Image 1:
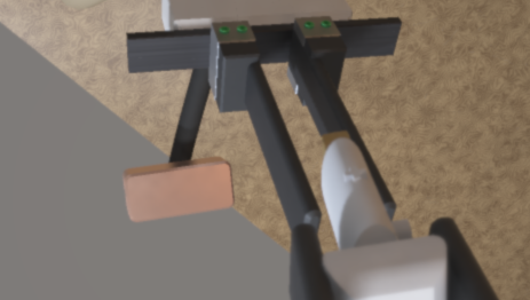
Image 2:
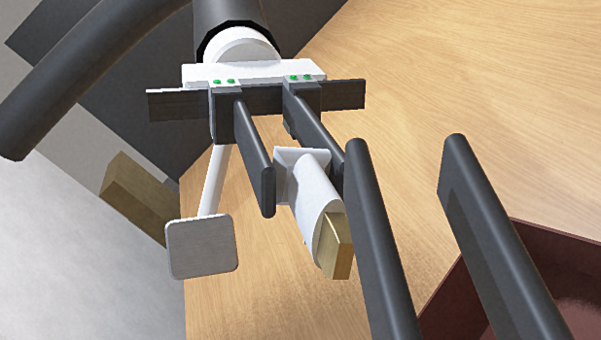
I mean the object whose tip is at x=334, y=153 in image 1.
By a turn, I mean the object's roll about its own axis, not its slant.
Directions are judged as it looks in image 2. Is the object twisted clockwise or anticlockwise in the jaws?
clockwise
